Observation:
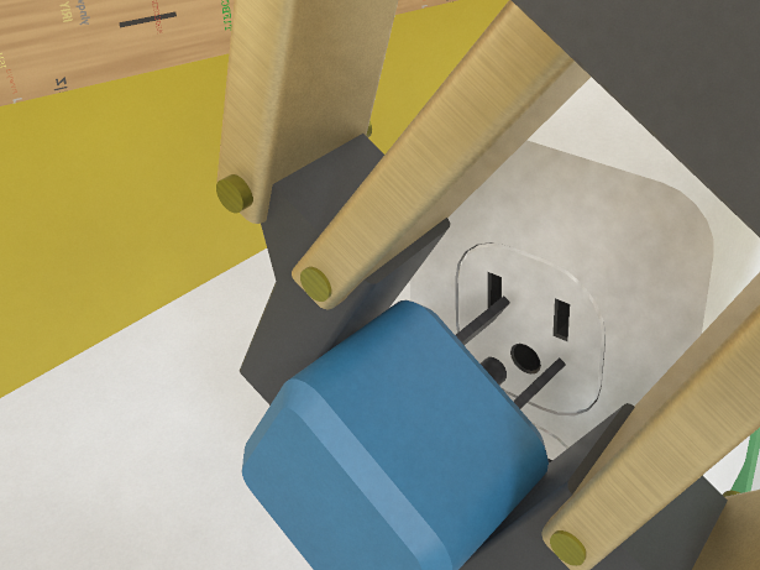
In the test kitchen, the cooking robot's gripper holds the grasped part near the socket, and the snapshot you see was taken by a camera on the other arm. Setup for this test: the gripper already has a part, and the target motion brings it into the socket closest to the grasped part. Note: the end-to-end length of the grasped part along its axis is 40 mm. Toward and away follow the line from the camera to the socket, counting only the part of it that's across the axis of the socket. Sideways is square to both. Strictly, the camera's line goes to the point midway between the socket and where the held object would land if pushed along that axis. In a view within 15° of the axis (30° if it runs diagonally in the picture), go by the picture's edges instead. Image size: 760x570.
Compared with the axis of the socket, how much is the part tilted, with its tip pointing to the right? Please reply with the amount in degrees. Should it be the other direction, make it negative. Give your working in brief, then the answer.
Tip at (512, 352)
30 mm back along its center line: (380, 469)
If it were straight, that would be at (393, 476)
The difference has a component of 14.0 px to the left
At about 7.43 px/mm, that's 14.0 / 7.43 = 1.9 mm
Its rear end leans asin(1.9 / 30) = 4° that way, so its tip points to the right
Answer: 4
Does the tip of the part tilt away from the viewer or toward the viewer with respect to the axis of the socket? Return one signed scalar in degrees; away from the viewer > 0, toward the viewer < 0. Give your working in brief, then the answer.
Tip at (512, 352)
30 mm back along its center line: (380, 469)
If it were straight, that would be at (393, 476)
The difference has a component of 5.2 px away from the viewer
At about 3.91 px/mm, that's 5.2 / 3.91 = 1.3 mm
Its rear end leans asin(1.3 / 30) = 2° that way, so its tip points toward the viewer
Answer: -2
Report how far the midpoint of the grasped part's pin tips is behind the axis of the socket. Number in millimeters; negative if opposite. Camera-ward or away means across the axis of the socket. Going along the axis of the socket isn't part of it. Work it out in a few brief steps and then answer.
Tip at (512, 352), socket at (526, 331)
Gap along the axis ≈ 4.7 mm
Pushed straight in, it lands at (528, 336)
Its miss has a component of 2.2 px away from the viewer
Scale that way ≈ 4.08 px/mm
Offset = 2.2 / 4.08 = 0.5 mm
Answer: 0.5
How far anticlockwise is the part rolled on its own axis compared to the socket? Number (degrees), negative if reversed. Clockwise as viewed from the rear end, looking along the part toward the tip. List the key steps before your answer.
Across its tip, its midline runs from (483, 318) to (542, 385)
Matched to the socket, that would run from (478, 334) to (549, 370)
So it's rolled about 32° clockwise
Answer: -32
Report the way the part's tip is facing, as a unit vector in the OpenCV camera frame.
[0.58, -0.38, 0.73]
